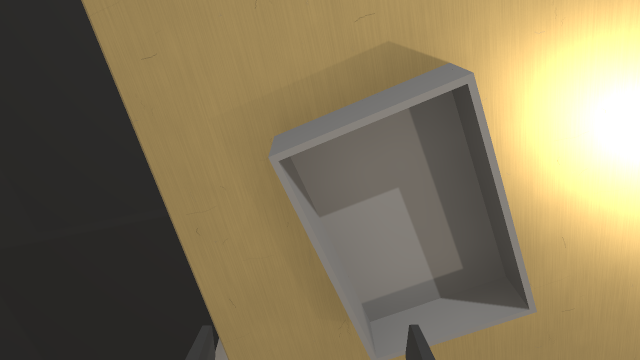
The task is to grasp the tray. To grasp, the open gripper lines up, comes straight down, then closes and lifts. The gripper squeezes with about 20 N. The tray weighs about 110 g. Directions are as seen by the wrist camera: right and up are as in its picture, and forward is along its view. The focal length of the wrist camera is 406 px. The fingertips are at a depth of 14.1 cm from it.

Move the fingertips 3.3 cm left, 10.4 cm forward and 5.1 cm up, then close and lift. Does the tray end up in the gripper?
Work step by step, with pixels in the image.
Open fingertips: (203, 187) and (315, 188)
Their height above the table: 1.3 cm
Way in: clear.
The fingers overlap it by 2.4 cm from their tips.
Width at the pads: 1.4 cm
Once gripped, the pads press on it head-on.
Weight: about 110 g
Center of mass: (406, 220), 7.2 cm horizontally from the middle of where it's gripped
The pads can hold that.
Answer: Yes.
